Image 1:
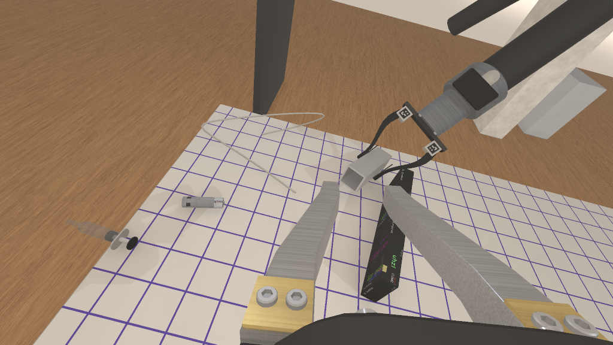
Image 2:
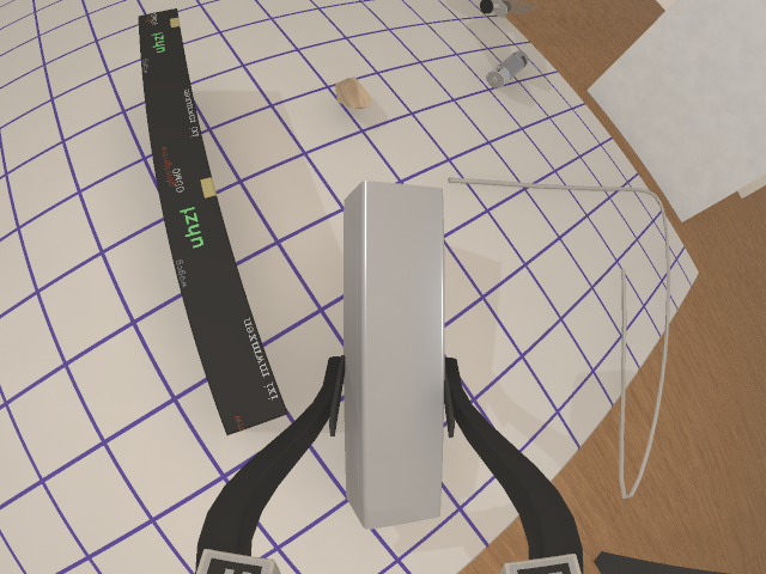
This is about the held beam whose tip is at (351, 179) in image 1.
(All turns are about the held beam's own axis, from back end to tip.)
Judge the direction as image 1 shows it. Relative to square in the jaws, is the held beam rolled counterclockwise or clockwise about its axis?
counterclockwise

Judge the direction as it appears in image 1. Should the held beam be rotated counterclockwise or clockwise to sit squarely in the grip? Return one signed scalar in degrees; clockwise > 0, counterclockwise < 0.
19

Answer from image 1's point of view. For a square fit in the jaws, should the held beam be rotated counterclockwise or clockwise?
clockwise

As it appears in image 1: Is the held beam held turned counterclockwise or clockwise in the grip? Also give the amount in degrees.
19 degrees counterclockwise
